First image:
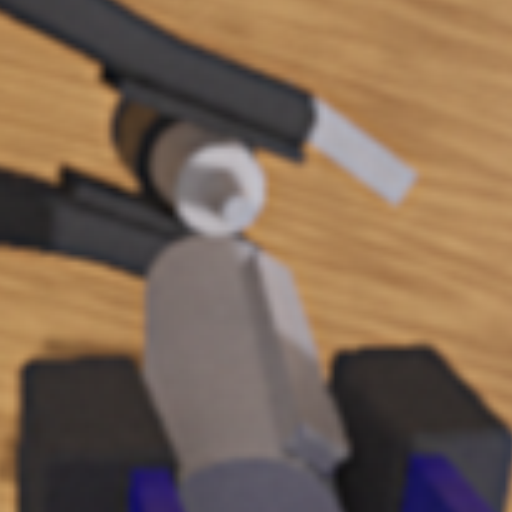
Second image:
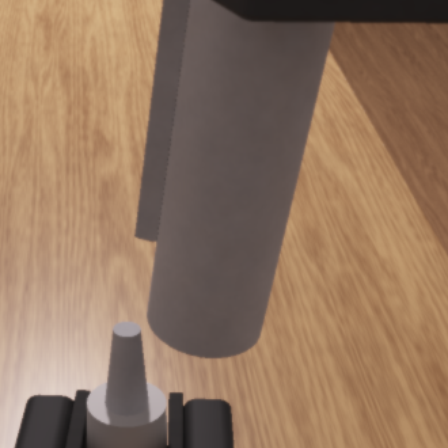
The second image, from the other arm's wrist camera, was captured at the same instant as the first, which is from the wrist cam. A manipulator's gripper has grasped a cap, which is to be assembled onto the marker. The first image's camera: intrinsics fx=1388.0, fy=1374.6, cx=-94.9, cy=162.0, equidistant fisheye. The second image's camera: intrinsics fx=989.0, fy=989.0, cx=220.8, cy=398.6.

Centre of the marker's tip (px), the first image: (239, 212)
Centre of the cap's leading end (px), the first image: (210, 295)
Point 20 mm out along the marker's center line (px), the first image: (282, 261)
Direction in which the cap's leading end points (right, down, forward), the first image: [0.16, -0.24, 0.96]
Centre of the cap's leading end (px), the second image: (204, 322)
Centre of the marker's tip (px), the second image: (126, 329)
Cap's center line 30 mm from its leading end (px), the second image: (248, 84)
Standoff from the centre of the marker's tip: 1.0 mm
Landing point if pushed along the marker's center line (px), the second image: (203, 329)
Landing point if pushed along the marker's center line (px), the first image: (208, 293)
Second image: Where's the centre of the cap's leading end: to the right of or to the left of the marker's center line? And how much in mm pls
Right, 9.1 mm
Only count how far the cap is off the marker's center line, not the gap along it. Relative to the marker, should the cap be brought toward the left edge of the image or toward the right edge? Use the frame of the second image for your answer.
It should be brought toward the left edge.
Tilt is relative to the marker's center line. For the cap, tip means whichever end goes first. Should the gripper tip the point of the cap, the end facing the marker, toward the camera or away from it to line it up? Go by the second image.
Toward the camera
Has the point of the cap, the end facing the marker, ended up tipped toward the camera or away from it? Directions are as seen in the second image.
Away from it
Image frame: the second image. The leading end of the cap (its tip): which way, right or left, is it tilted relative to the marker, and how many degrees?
Left, 6°
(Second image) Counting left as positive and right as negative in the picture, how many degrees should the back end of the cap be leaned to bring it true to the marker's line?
6°
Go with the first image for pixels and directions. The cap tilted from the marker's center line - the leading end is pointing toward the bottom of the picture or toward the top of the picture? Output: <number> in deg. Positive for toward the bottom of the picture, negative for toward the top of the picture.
-3
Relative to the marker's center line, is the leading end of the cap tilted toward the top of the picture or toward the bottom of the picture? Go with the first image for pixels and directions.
Up
